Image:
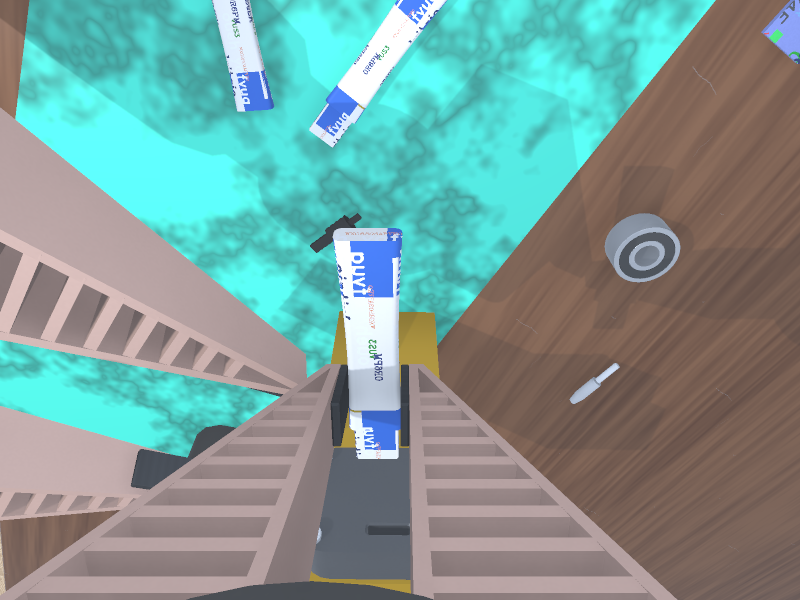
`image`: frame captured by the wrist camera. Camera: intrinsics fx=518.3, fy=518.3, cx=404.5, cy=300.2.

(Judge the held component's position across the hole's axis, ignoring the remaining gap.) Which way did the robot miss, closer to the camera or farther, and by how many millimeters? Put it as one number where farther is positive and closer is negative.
+9.1 mm

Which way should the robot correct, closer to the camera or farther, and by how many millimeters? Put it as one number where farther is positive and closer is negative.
-9.1 mm

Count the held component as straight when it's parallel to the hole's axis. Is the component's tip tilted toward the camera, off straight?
Yes.

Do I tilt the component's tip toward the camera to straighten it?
No.

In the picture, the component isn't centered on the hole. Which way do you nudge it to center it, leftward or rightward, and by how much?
Rightward, 3.5 mm
